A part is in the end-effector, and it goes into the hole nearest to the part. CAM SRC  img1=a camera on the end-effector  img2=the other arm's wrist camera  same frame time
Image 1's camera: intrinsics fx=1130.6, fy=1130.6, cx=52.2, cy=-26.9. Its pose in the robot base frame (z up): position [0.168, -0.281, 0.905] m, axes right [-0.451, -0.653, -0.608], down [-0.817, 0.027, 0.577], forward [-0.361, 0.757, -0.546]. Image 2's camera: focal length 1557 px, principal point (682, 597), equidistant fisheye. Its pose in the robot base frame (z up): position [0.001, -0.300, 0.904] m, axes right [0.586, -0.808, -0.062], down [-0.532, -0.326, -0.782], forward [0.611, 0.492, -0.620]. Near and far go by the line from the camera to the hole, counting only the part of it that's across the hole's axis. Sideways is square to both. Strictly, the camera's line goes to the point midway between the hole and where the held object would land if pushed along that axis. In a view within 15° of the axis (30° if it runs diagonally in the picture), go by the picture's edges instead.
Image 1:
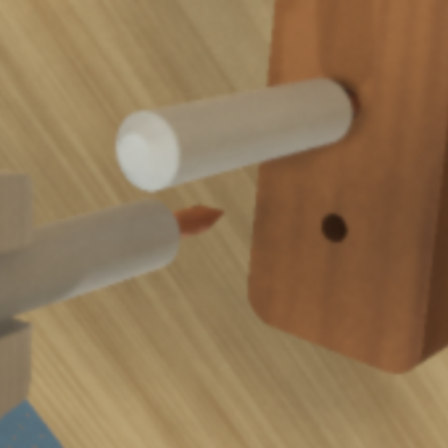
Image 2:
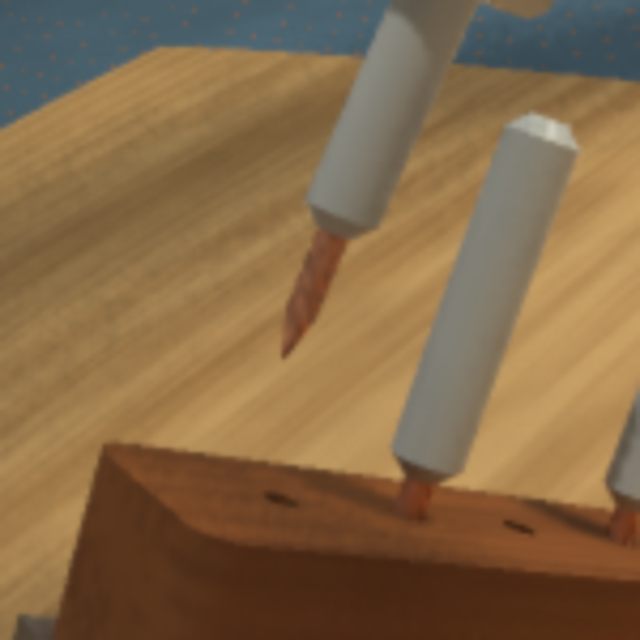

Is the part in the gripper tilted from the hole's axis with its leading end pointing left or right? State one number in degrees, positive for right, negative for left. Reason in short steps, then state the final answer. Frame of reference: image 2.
Leading end at (283, 358)
30 mm back along its center line: (400, 79)
If it were straight, that would be at (382, 72)
The difference has a component of 19.1 px right
At about 10.16 px/mm, that's 19.1 / 10.16 = 1.9 mm
Its rear end leans asin(1.9 / 30) = 4° that way, so its leading end points left
Answer: -4

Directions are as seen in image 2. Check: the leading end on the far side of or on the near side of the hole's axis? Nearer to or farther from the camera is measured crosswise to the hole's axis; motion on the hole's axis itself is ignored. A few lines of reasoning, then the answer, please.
Image 2: leading end at (283, 358), hole at (281, 499)
Image 1: leading end at (222, 212), hole at (334, 228)
Let g be the gap along the axis, d the offset away from image 2's camera, and s the offset to the right in image 2
s ≈ -4.1 mm
In image 2 it looks 13.5 mm out along the axis: 0.97 g + 0.26 d = 13.5
In image 1 it looks -6.6 mm across the axis (down is positive): -0.94 d - 0.35 s = -6.6
Solving: g = 11.6 mm, d = 8.5 mm
Answer: Far side

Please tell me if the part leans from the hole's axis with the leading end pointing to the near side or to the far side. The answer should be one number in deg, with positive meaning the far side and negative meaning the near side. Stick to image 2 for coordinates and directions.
1

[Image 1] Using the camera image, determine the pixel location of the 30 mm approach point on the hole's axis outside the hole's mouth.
(195, 281)

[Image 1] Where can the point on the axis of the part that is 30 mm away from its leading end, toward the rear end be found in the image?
(72, 255)

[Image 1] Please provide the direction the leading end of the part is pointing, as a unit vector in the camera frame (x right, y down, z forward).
[0.64, 0.01, 0.77]

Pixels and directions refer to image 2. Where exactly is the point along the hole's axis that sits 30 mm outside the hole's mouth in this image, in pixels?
(380, 202)

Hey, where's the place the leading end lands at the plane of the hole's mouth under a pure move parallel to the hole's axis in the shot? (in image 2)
(248, 466)

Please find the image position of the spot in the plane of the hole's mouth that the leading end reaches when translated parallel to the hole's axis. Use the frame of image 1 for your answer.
(272, 196)

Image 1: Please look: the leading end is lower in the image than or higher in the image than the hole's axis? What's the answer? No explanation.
Higher
